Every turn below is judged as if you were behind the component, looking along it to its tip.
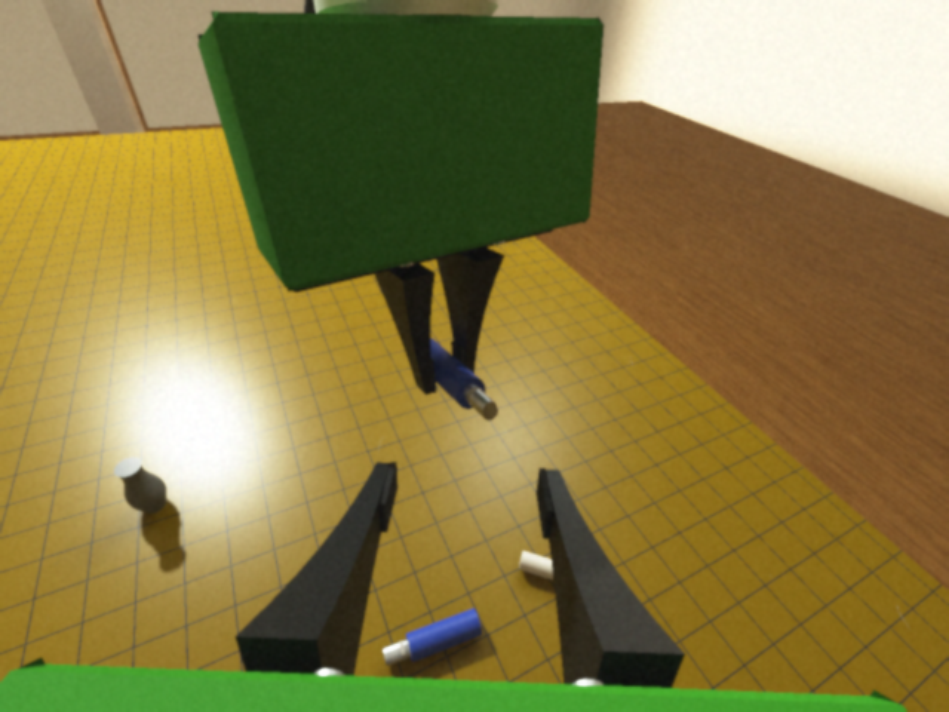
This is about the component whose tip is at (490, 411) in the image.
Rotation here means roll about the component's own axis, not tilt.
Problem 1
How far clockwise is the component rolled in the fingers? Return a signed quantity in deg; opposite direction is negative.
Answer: 16
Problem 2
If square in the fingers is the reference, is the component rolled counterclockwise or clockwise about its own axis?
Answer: Clockwise
